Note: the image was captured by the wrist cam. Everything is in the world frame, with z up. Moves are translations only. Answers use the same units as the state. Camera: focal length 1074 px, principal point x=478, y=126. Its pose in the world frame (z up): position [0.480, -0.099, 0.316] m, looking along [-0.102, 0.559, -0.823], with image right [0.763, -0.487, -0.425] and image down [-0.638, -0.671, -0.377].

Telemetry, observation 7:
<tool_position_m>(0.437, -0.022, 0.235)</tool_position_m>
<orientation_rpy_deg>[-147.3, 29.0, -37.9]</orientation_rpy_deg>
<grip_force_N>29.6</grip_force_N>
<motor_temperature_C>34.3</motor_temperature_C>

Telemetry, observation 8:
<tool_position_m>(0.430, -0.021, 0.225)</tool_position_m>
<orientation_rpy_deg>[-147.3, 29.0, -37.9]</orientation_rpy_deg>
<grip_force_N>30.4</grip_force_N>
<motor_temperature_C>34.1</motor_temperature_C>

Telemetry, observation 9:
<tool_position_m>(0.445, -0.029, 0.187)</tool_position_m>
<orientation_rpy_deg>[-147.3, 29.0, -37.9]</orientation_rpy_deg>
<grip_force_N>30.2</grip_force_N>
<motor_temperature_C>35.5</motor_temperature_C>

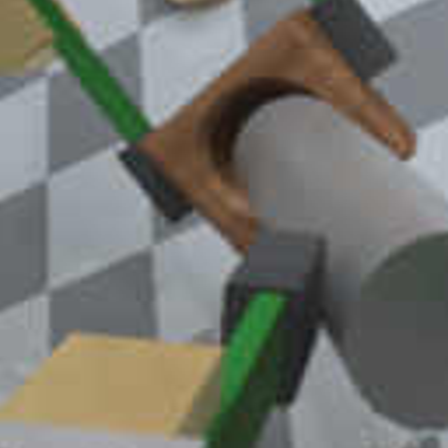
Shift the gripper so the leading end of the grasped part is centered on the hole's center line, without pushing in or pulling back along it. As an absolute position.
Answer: (0.441, -0.025, 0.190)
